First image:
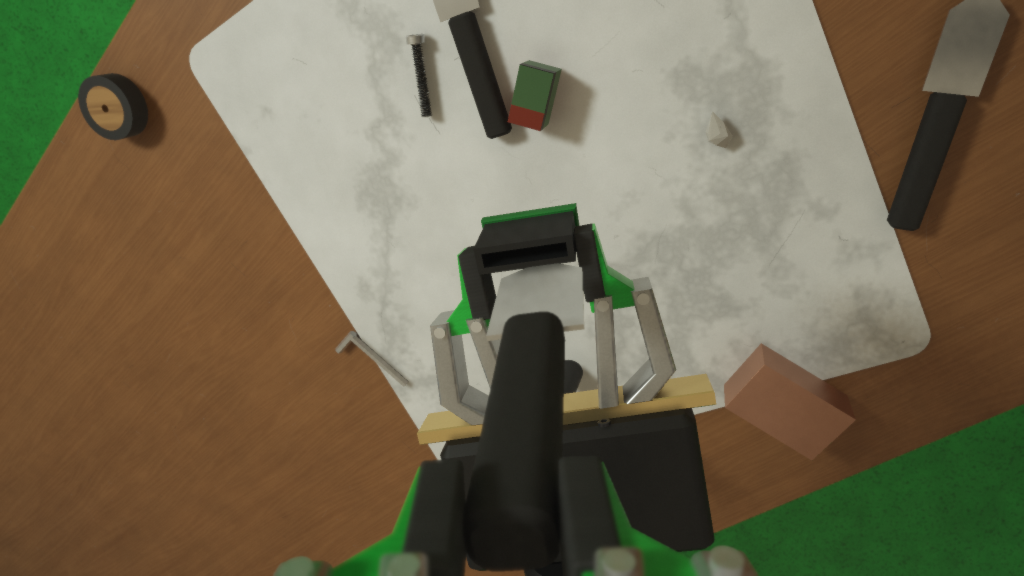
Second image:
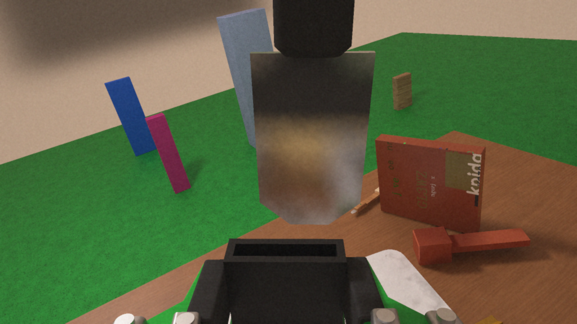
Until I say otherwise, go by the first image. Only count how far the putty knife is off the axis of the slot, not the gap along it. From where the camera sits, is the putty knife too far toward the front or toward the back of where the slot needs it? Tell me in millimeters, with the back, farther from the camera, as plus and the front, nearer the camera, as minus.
-1.5 mm
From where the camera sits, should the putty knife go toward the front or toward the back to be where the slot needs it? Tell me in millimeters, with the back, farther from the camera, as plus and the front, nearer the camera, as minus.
+1.5 mm
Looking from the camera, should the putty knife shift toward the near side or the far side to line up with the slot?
Far side
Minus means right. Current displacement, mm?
-7.3 mm
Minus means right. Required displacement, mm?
7.3 mm
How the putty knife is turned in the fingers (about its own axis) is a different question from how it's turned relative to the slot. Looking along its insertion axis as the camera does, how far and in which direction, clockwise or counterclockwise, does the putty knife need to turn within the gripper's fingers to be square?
It needs to turn 9° clockwise in the fingers.
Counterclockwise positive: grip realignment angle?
-9°
